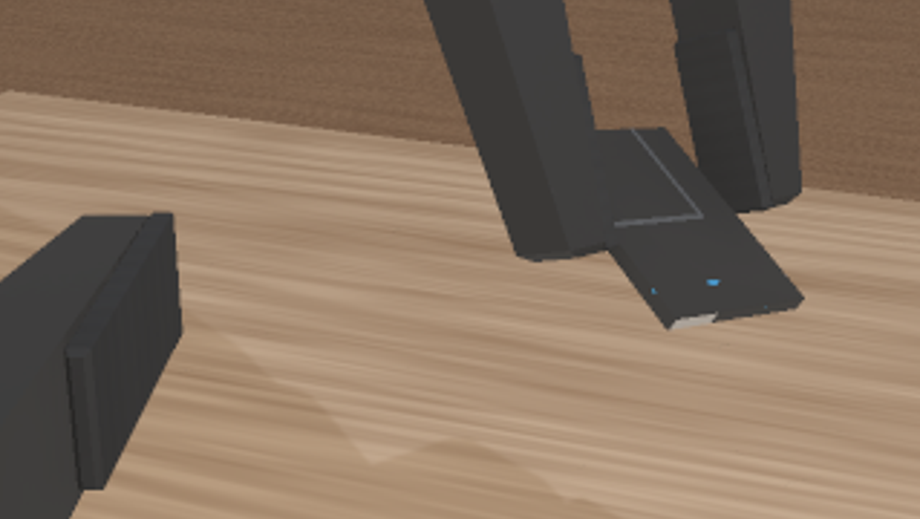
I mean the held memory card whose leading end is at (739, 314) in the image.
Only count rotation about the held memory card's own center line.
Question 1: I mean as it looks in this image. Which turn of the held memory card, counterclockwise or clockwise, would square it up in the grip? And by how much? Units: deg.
Counterclockwise, 10°
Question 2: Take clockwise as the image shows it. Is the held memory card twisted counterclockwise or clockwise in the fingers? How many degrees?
Clockwise, 10°
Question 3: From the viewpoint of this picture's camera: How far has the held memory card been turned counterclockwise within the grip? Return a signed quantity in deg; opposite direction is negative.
-10
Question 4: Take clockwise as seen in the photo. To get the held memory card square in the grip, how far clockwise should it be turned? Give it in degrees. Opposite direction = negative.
-10
